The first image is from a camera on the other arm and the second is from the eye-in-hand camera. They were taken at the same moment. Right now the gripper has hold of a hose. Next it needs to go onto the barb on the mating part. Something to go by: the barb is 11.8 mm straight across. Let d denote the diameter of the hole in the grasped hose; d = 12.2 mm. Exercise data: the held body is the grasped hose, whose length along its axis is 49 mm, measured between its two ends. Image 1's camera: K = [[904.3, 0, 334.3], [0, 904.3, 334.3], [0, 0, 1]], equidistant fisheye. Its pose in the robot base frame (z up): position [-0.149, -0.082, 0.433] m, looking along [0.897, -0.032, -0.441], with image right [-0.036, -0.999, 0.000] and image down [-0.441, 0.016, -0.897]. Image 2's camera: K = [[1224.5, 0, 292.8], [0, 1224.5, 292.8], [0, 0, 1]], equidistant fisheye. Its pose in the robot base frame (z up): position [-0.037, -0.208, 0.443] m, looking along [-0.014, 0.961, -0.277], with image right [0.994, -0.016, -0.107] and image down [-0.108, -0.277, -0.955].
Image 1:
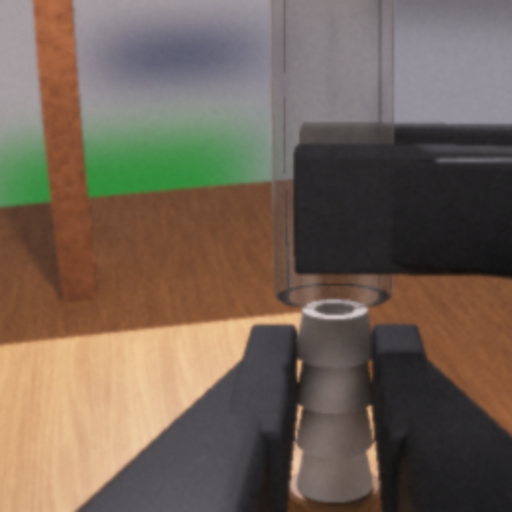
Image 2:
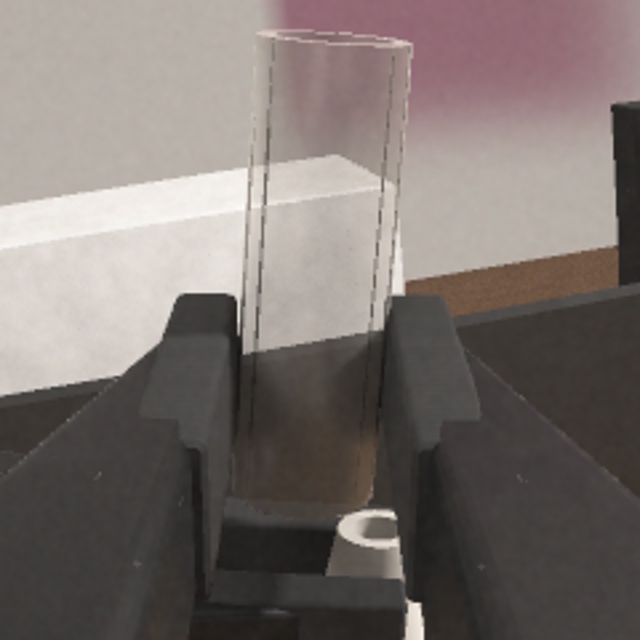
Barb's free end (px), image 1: (334, 308)
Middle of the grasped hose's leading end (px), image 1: (333, 295)
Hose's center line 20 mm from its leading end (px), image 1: (332, 143)
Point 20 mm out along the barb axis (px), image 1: (335, 169)
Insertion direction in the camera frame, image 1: [0.00, 0.94, 0.33]
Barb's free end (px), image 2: (379, 528)
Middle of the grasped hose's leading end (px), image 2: (301, 489)
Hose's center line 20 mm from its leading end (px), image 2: (314, 316)
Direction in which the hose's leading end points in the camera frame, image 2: [-0.06, 0.96, 0.28]
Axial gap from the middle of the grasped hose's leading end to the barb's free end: 4.6 mm
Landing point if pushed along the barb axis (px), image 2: (300, 526)
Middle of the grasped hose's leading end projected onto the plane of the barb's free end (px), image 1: (333, 328)

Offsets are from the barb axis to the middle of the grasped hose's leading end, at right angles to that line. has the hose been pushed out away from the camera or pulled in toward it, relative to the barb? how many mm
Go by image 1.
pulled in toward the camera, 8.7 mm

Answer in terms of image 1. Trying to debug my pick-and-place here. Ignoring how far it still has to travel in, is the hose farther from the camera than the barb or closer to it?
Closer

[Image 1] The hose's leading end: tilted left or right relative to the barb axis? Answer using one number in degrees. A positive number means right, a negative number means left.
0

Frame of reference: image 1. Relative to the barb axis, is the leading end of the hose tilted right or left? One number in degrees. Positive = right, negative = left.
0

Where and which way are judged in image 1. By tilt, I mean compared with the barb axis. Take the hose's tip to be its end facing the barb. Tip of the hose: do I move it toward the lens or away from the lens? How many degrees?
Away from the lens, 3°

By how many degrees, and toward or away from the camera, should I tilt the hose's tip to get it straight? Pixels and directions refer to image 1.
3 degrees, away from the camera.
